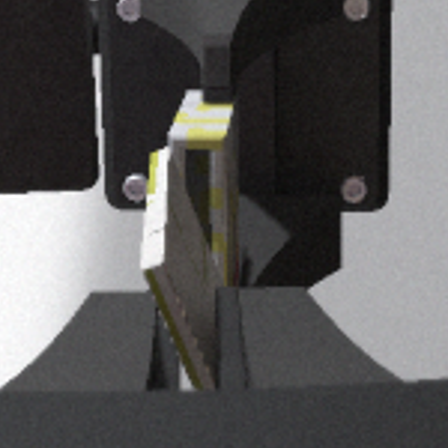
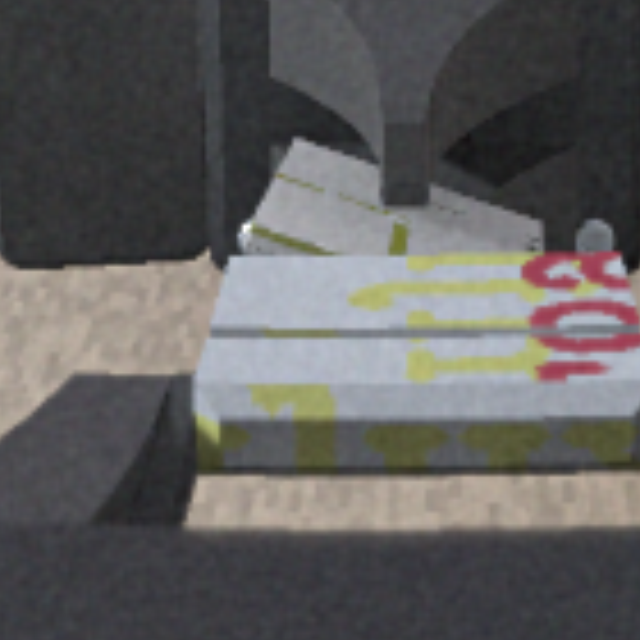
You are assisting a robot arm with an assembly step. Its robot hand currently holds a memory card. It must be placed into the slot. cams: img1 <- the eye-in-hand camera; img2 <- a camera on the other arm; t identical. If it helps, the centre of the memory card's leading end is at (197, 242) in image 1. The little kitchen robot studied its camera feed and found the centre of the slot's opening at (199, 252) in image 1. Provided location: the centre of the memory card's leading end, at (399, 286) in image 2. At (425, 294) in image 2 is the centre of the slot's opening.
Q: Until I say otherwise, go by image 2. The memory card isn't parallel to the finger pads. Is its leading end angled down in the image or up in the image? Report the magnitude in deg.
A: 0°

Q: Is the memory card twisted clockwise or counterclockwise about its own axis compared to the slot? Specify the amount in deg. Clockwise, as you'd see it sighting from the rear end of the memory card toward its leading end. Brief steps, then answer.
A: Across its leading end, its midline runs from (247, 233) to (550, 336)
Matched to the slot, that would run from (239, 284) to (560, 285)
So it's rolled about 19° counterclockwise
=> 19° counterclockwise

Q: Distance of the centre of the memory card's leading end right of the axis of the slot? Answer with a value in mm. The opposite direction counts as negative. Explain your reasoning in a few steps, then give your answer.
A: Leading end at (399, 286), slot at (425, 294)
Gap along the axis ≈ 1.6 mm
Pushed straight in, it lands at (399, 294)
Its miss has a component of 25.7 px left
Scale that way ≈ 13.57 px/mm
Offset = 25.7 / 13.57 = 1.9 mm
=> -1.9

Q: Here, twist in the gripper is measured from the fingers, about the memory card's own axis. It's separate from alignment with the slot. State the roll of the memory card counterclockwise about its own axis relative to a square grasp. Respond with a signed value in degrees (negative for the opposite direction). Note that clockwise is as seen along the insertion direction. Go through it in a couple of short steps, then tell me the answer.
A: Across its leading end, its midline runs from (247, 233) to (550, 336)
Square in the fingers, that would run from (239, 284) to (560, 285)
So it's rolled about 19° counterclockwise
=> 19

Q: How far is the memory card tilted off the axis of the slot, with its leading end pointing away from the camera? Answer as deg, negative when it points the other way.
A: -6

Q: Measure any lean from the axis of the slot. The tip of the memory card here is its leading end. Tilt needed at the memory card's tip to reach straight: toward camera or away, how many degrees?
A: Away, 6°
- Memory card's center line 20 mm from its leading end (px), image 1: (199, 319)
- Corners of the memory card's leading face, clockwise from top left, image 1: (151, 152), (168, 146), (241, 325), (224, 331)
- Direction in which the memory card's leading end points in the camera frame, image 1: [0.01, -0.20, 0.98]
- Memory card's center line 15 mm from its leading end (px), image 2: (407, 236)
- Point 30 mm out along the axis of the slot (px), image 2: (424, 168)
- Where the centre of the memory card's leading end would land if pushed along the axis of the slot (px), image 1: (198, 237)

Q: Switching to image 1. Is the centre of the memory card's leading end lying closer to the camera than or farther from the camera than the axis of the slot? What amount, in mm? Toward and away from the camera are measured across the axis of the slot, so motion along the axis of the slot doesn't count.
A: 1.8 mm closer

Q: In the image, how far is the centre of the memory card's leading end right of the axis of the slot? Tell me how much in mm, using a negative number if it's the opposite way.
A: -0.5
